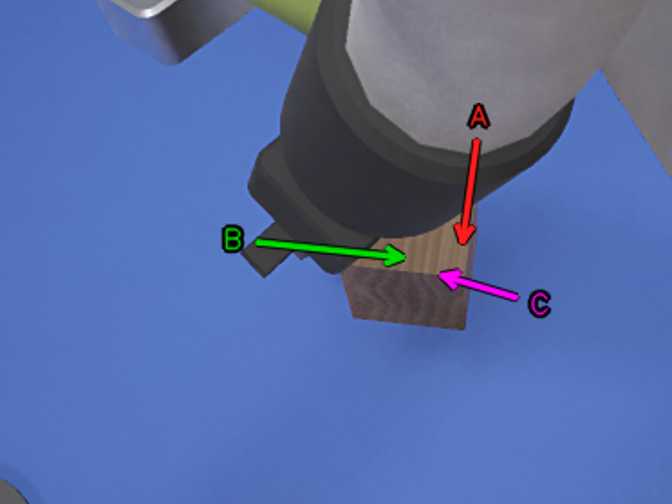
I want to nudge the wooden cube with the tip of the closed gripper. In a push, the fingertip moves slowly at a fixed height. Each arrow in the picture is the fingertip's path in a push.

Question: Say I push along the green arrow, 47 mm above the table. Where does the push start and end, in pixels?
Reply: From (257, 242) to (401, 257)

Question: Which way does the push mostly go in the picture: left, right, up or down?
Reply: right

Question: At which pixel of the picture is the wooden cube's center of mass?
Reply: (414, 247)

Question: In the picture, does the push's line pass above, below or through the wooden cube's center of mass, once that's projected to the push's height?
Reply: Below it

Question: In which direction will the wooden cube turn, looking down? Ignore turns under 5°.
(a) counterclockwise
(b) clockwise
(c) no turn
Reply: a
